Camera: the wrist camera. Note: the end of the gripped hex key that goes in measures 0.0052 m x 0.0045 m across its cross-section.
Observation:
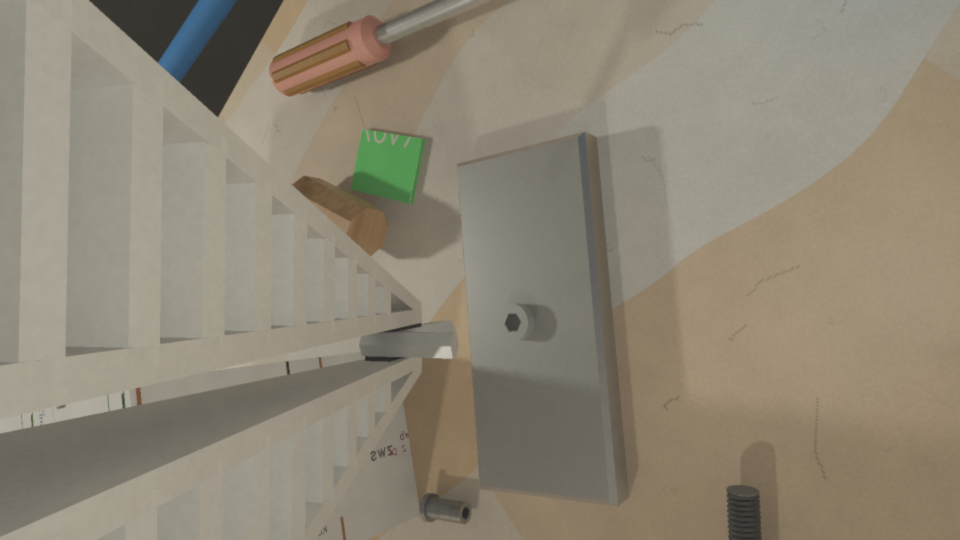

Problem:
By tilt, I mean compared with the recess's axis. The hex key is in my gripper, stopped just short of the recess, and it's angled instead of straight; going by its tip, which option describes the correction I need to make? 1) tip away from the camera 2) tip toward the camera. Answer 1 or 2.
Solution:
2

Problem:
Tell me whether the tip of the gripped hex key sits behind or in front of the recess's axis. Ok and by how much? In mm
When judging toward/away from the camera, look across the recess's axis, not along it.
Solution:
0 mm
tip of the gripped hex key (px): [446, 329]
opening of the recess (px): [512, 322]
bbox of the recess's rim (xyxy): [504, 313, 519, 330]
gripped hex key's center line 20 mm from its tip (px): [420, 334]
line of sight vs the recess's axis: 32.0°
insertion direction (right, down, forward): [0.57, 0.02, 0.82]
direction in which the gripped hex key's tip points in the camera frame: [0.25, 0.03, 0.97]
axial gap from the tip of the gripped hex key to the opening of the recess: 32 mm
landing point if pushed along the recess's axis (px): [511, 322]
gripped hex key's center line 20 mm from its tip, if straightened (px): [393, 334]
